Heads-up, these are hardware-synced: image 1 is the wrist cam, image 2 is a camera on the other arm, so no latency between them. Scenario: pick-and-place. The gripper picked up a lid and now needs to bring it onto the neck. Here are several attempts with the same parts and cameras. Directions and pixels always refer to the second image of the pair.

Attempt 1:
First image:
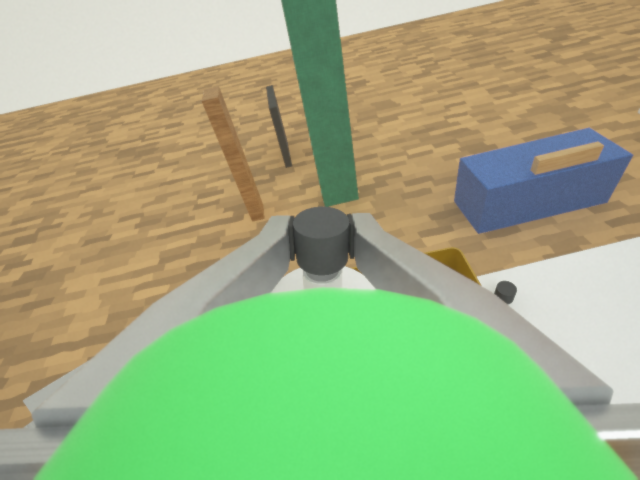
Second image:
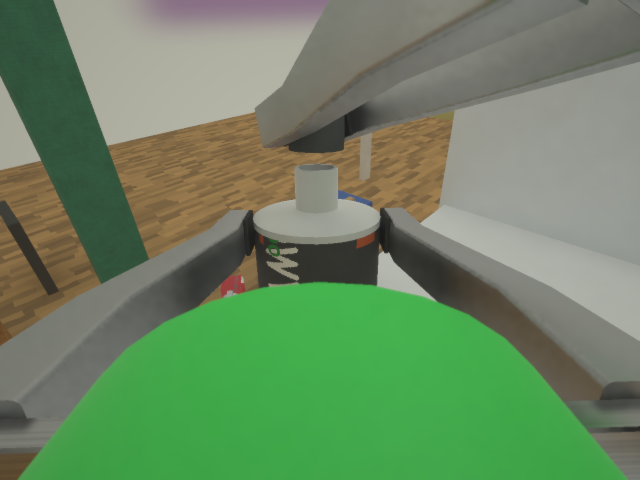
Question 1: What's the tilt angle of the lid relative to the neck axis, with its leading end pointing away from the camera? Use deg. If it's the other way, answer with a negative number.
0
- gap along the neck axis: 8 mm

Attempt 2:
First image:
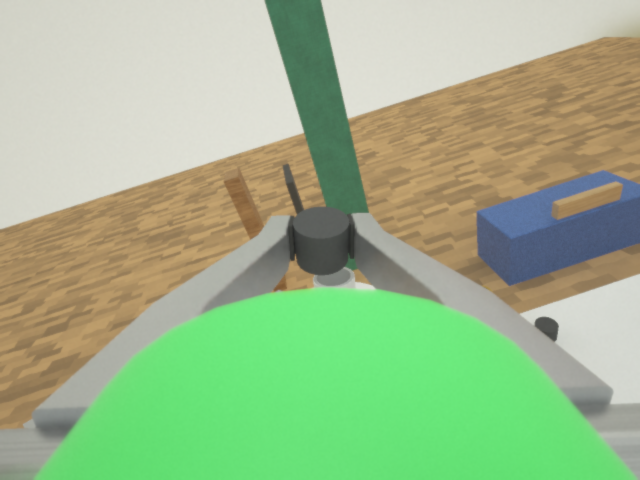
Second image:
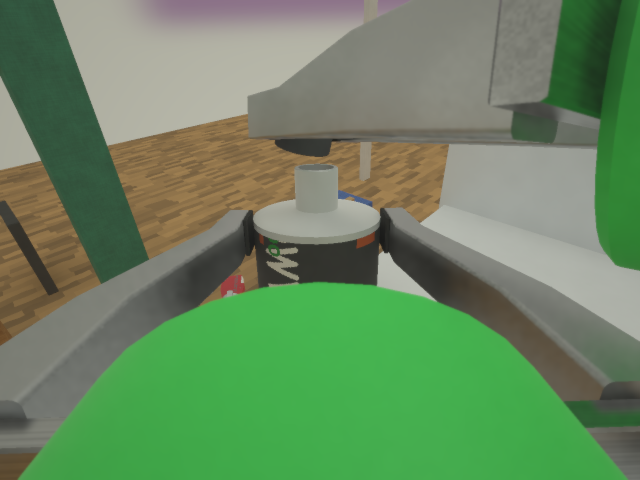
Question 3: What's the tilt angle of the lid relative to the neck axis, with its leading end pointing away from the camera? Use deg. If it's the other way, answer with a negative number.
6
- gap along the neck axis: 8 mm

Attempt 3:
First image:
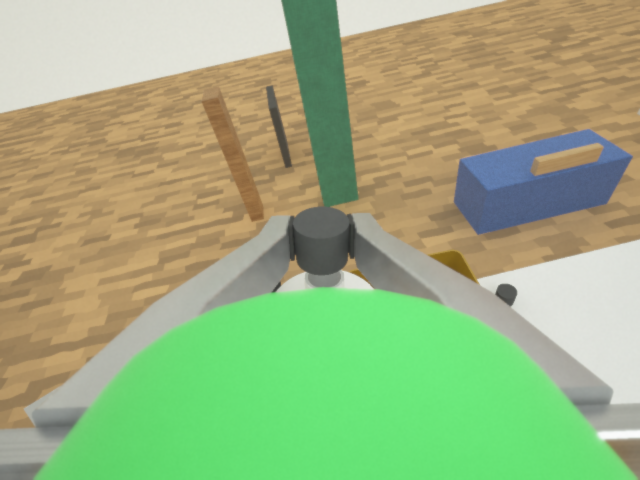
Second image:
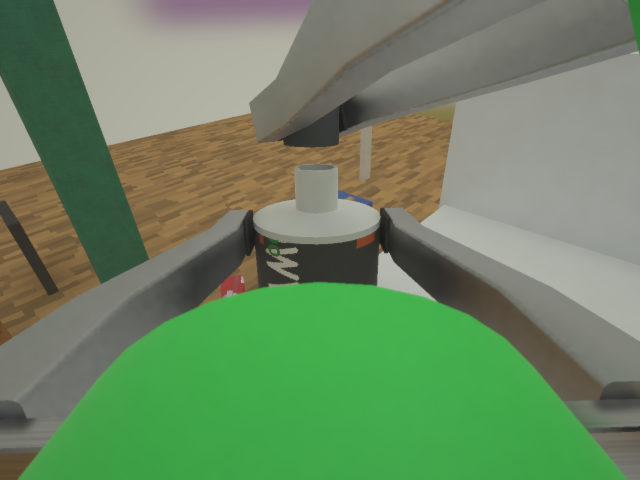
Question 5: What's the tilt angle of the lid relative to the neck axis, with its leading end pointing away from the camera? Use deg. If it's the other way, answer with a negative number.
0
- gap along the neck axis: 10 mm

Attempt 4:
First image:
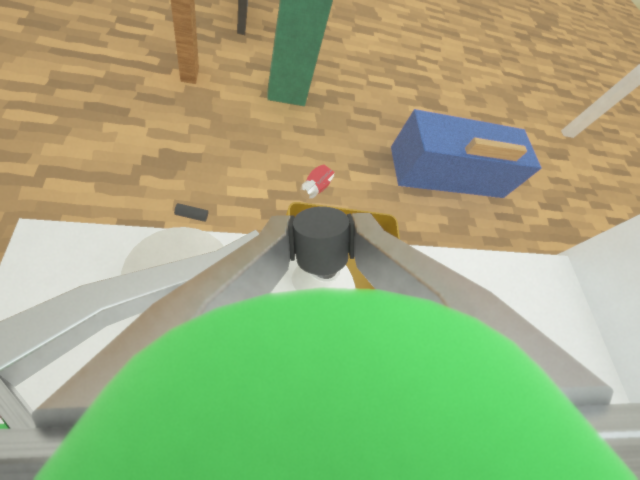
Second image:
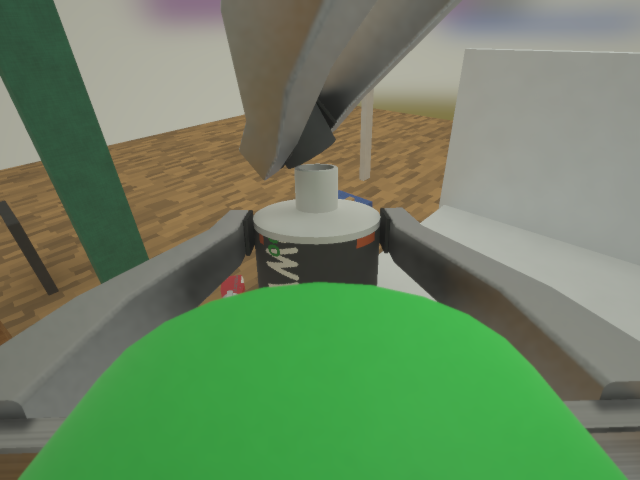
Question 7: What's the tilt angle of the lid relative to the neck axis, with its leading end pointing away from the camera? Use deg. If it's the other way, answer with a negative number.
1
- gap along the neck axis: 6 mm

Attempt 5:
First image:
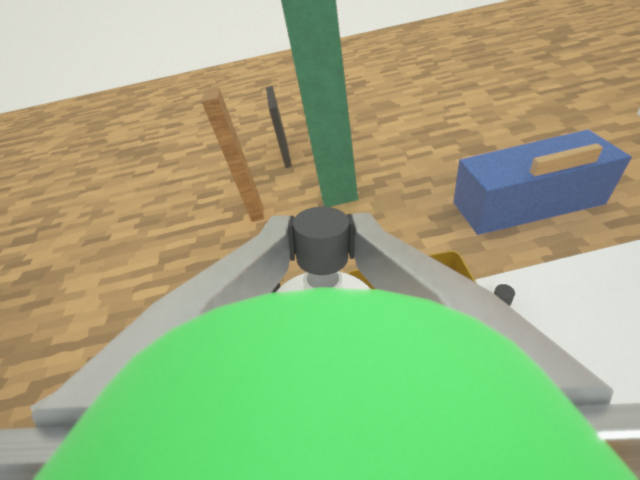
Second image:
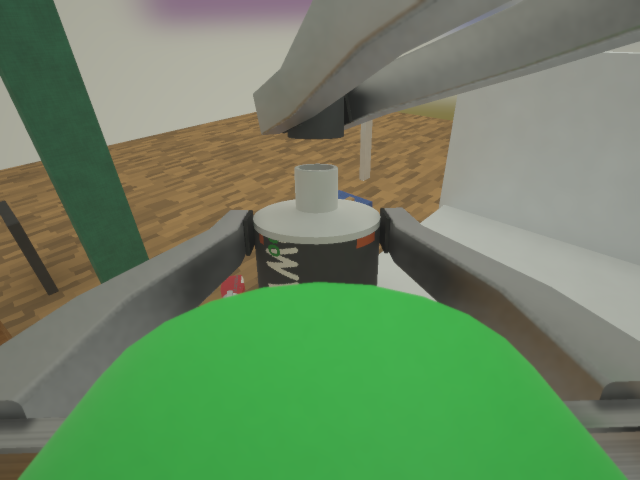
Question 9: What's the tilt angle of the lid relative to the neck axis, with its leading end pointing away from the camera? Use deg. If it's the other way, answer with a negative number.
0
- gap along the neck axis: 13 mm
